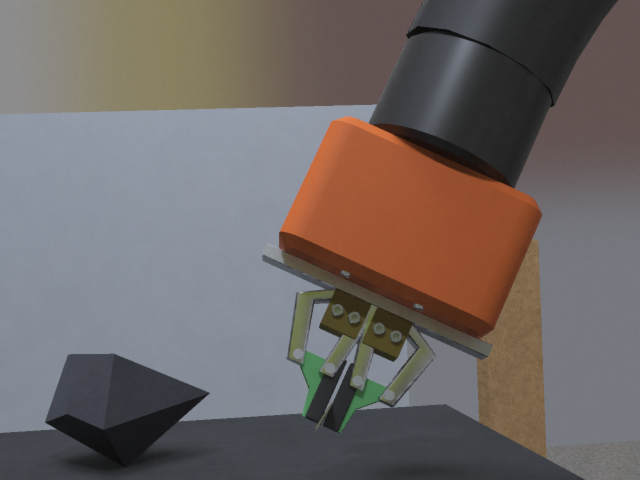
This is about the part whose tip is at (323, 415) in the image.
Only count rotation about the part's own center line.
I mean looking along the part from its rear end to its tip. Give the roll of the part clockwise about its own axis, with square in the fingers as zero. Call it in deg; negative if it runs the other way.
-8

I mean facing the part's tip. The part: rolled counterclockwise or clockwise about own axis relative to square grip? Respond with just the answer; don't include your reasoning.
Clockwise
